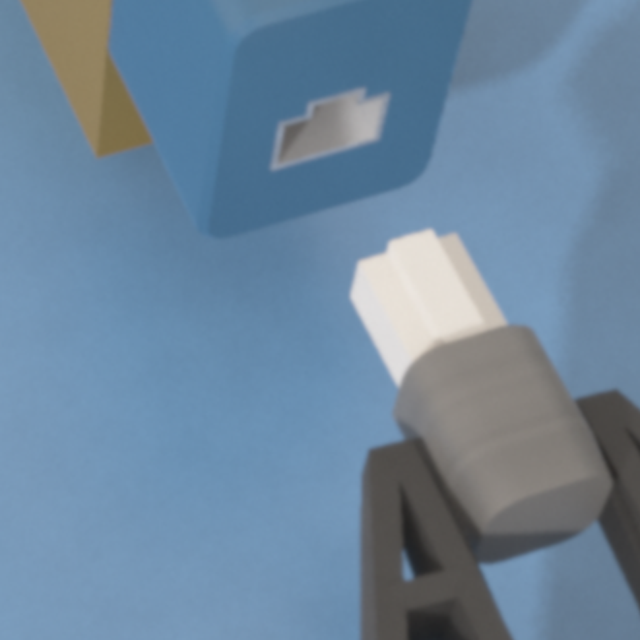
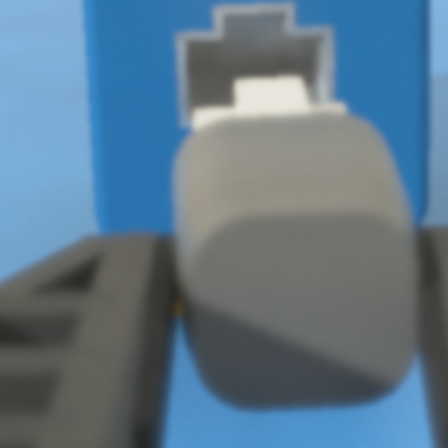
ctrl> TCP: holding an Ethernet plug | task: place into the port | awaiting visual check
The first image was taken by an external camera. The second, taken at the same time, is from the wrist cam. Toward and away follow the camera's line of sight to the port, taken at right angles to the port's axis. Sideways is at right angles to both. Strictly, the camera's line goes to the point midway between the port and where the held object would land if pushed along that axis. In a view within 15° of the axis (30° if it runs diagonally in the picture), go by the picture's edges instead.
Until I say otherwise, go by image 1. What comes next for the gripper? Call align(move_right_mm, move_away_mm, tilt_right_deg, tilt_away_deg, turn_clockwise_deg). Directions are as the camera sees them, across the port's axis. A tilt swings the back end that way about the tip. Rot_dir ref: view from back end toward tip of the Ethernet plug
align(0.0, 0.0, 0, 0, 0)
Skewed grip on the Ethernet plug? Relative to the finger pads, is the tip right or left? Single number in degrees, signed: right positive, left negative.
-3.8
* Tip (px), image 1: x=401, y=263
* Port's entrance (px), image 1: x=329, y=131
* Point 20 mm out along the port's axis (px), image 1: x=403, y=266
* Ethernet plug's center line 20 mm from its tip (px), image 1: x=481, y=408
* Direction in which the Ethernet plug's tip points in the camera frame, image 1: [-0.33, -0.80, 0.50]
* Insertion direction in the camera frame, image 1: [-0.33, -0.80, 0.50]
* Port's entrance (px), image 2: x=256, y=77
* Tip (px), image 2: x=270, y=146
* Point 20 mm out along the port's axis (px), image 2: x=269, y=147
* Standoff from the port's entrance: 19.5 mm
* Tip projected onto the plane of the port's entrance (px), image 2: x=256, y=77
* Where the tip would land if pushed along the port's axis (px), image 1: x=330, y=131
